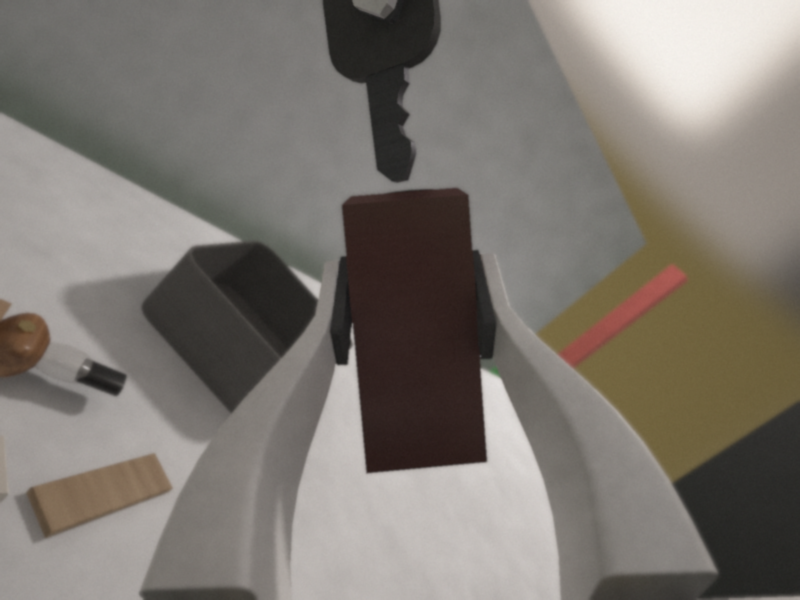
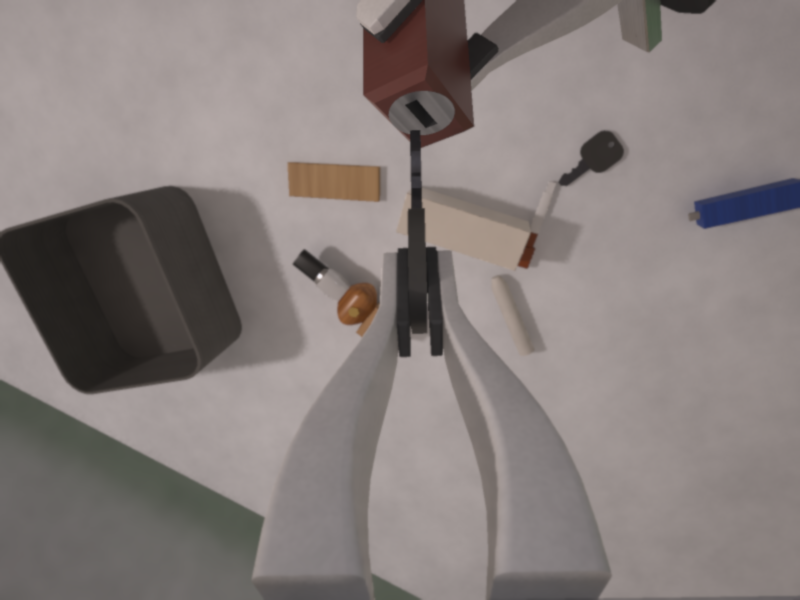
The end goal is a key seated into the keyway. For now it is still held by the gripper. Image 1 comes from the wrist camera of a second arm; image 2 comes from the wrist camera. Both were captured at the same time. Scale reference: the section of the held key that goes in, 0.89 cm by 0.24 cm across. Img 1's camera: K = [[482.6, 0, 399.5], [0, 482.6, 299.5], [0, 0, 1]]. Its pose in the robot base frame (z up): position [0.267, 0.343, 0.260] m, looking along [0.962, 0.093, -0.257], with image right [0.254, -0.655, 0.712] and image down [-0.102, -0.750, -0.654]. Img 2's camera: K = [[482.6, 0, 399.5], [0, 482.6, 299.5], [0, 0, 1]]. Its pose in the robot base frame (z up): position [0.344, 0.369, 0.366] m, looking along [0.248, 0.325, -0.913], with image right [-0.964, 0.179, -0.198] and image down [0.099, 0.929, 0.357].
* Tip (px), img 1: [400, 181]
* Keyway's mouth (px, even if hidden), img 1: [408, 195]
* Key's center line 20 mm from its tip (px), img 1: [388, 80]
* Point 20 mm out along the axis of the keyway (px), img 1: [400, 91]
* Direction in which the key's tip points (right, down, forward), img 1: [0.12, 0.99, 0.05]
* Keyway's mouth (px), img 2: [421, 114]
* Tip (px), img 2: [415, 133]
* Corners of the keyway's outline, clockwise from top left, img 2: [404, 104], [416, 99], [437, 123], [425, 128]
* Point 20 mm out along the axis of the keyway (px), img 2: [424, 192]
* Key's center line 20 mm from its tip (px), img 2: [417, 214]
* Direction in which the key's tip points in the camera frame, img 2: [-0.01, -0.97, 0.25]
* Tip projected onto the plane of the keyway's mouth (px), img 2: [414, 121]
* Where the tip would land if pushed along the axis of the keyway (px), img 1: [401, 197]

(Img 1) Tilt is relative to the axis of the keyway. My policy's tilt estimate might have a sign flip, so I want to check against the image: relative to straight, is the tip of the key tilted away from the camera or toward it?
The tip is tilted toward the camera.

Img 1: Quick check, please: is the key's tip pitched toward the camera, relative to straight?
Yes

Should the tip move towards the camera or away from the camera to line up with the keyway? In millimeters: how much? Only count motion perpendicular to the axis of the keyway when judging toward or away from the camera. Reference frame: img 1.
Towards, 2.4 mm

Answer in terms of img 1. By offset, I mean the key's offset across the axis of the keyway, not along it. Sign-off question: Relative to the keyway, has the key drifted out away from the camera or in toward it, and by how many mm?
Out away from the camera, 2.4 mm

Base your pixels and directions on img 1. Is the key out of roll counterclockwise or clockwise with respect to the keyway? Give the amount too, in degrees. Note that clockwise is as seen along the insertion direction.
Clockwise, 29°

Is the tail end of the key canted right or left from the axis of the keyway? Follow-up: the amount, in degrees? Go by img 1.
Left, 2°

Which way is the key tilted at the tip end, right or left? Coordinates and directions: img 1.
Right

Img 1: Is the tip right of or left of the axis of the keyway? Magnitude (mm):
Left, 1.5 mm
